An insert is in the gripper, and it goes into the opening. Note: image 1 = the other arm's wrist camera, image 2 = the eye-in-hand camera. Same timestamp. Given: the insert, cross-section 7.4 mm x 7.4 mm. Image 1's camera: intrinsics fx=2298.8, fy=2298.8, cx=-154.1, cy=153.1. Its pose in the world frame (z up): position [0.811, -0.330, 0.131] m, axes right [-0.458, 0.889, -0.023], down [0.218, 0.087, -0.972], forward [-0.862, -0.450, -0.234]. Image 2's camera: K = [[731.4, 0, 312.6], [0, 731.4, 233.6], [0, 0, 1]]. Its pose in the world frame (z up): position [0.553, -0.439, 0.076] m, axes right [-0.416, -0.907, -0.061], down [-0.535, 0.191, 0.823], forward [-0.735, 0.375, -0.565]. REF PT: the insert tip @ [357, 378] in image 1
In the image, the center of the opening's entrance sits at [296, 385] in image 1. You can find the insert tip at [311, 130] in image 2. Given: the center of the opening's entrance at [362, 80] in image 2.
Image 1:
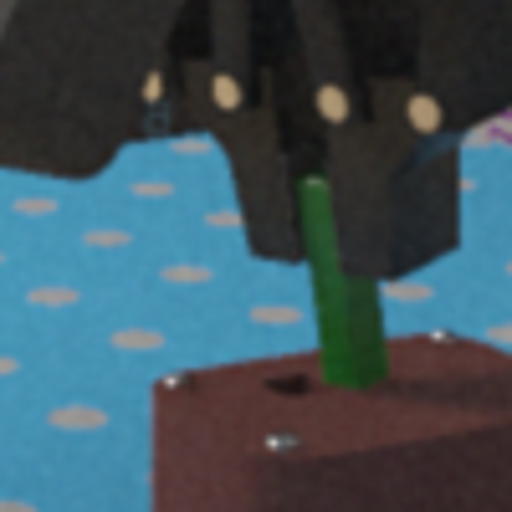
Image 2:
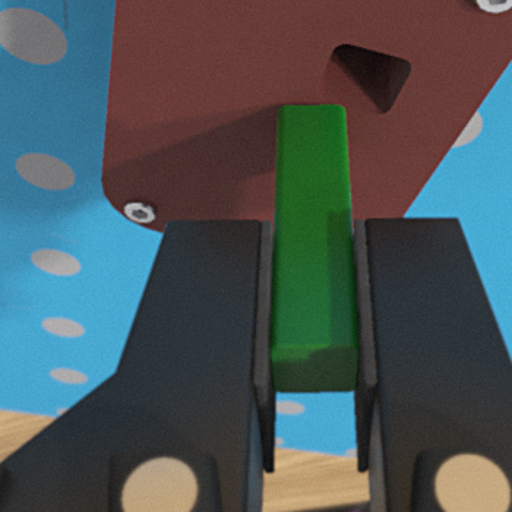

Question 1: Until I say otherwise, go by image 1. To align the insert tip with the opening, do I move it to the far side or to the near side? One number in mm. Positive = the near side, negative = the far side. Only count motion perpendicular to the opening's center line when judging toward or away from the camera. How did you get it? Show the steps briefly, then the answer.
Image 1: leading end at [357, 378], opening at [296, 385]
Image 2: leading end at [311, 130], opening at [362, 80]
Let g be the gap along the axis, d the offset away from image 1's camera, and s the offset to the right in image 1
s ≈ 8.5 mm
In image 1 it looks 1.4 mm out along the axis: 0.94 g + 0.33 d = 1.4
In image 2 it looks -5.5 mm across the axis (right is positive): 0.62 d - 0.79 s = -5.5
Solving: g = 0.8 mm, d = 2.0 mm
=> 2.0
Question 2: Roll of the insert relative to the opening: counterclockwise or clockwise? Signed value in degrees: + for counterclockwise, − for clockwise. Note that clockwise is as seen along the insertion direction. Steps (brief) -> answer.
Across its leading end, its midline runs from [337, 374] to [377, 383]
Matched to the opening, that would run from [342, 371] to [371, 385]
So it's rolled about 17° counterclockwise
=> 17
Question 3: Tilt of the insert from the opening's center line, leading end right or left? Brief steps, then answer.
Leading end at [357, 378]
10 mm back along its center line: [348, 313]
If it were straight, that would be at [359, 312]
The difference has a component of 10.3 px left
At about 7.17 px/mm, that's 10.3 / 7.17 = 1.4 mm
Its tail end leans asin(1.4 / 10) = 8° that way, so its leading end points right
=> right
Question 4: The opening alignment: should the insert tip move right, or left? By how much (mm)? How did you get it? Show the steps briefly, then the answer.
Leading end at [357, 378], opening at [296, 385]
Gap along the axis ≈ 0.8 mm
Pushed straight in, it lands at [357, 384]
Its miss has a component of 60.4 px right
Scale that way ≈ 7.1 px/mm
Offset = 60.4 / 7.1 = 8.5 mm
=> 8.5 mm left
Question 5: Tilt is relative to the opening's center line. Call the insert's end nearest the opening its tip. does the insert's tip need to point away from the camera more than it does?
no
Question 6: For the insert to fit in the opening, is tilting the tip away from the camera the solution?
No
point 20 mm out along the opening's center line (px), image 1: [299, 252]
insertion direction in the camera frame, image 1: [0.02, 0.97, 0.23]
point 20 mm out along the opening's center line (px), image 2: [357, 240]
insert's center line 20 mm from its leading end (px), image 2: [313, 268]
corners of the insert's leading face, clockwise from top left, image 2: [277, 104], [345, 103], [344, 155], [280, 155]
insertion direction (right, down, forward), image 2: [0.06, -0.82, 0.57]
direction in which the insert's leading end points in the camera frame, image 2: [-0.01, -0.74, 0.68]
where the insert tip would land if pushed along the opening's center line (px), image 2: [312, 124]
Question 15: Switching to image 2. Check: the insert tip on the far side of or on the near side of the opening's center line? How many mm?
7.1 mm to the far side
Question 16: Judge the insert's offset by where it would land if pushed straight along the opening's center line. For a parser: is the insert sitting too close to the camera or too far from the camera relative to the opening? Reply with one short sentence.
It is too far from the camera.
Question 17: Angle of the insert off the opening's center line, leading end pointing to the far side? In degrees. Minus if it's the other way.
8
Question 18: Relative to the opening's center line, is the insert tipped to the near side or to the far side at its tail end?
near side
